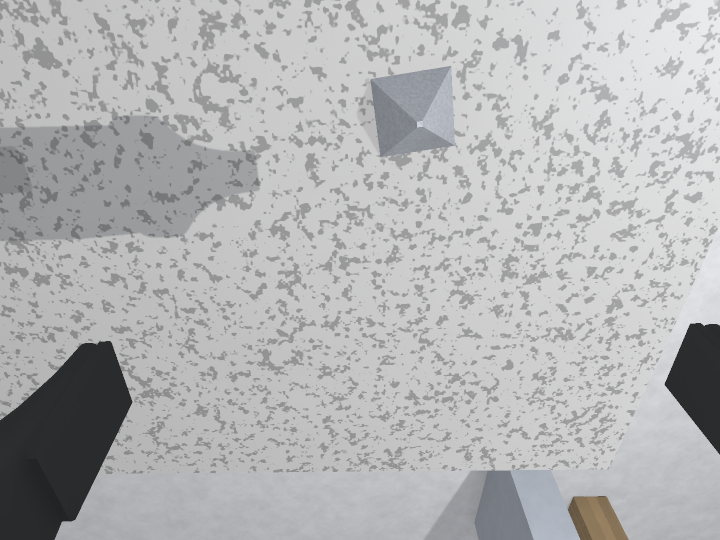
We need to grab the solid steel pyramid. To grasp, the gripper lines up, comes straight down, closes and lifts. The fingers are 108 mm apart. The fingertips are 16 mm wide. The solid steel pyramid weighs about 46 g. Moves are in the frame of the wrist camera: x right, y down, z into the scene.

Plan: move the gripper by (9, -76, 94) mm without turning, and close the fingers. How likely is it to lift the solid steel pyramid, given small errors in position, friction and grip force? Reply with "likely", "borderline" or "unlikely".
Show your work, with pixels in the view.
Open fingertips: (266, 123) and (544, 118)
Their height above the table: 10 mm
Way in: clear.
The fingers overlap it by 6 mm from their tips.
They meet a corner or a slope.
That's too steep for friction to hold.
Answer: unlikely
